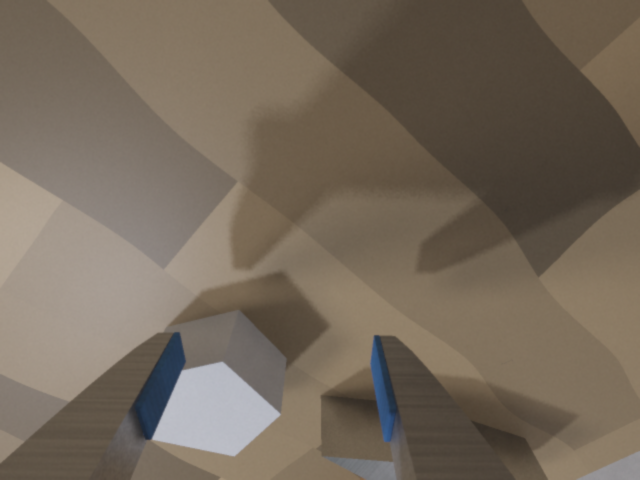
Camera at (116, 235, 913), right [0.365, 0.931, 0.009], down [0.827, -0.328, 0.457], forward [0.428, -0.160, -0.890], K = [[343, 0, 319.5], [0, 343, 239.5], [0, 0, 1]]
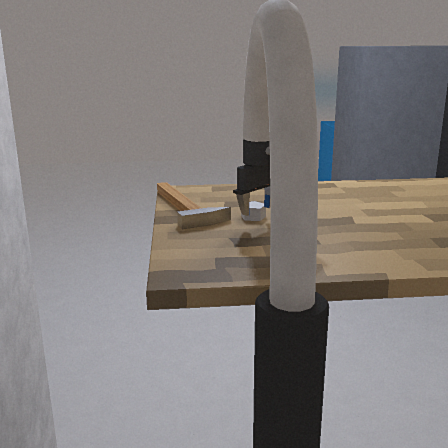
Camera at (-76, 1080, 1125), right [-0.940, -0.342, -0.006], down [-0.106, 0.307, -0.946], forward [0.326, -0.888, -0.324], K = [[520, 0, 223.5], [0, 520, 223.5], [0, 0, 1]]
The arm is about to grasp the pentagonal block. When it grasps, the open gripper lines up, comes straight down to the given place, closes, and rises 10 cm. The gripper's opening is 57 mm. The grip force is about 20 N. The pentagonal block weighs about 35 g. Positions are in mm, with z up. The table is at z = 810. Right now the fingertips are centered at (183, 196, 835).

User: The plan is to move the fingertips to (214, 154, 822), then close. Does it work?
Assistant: Yes.
